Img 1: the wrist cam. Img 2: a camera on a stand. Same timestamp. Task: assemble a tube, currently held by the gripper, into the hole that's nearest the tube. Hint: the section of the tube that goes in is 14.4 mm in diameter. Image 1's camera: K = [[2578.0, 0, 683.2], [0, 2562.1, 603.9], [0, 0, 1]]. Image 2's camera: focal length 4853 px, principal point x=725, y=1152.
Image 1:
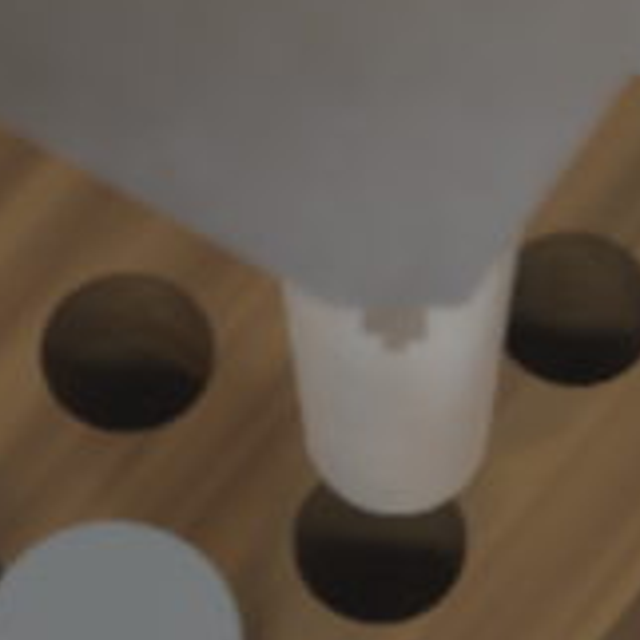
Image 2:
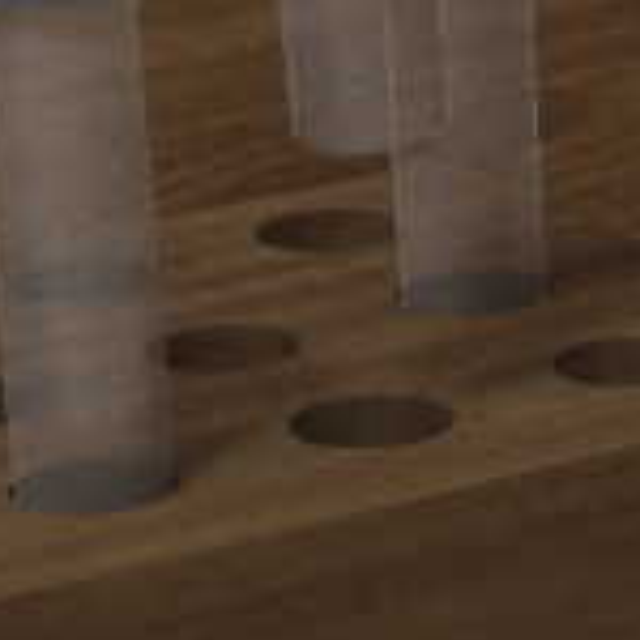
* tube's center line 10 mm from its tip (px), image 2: x=362, y=27
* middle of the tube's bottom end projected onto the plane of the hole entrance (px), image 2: x=391, y=417
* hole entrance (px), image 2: x=371, y=421
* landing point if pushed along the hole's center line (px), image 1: x=395, y=524
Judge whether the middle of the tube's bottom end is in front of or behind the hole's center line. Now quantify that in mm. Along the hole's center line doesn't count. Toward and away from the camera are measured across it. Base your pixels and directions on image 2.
behind, 1.0 mm
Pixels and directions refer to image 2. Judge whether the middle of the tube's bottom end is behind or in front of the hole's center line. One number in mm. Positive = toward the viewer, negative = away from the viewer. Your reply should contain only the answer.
-1.0
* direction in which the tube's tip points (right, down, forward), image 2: [0.06, 0.84, 0.54]
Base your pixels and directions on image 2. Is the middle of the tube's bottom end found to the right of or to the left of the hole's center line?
right
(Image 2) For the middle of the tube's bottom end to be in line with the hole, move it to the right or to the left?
left
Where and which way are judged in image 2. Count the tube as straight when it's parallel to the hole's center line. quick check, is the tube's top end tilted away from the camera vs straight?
no
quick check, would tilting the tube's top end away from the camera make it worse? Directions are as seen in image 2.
no
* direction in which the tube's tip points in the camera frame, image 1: [-0.11, 0.15, 0.98]
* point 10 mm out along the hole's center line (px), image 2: x=365, y=317
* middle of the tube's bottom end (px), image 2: x=374, y=134
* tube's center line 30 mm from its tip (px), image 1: x=397, y=331
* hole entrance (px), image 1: x=380, y=541
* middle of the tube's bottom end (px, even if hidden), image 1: x=396, y=428
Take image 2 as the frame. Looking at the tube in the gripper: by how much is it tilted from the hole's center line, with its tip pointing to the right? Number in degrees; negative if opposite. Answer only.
+2
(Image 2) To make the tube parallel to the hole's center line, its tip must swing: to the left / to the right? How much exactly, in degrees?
left, 2°
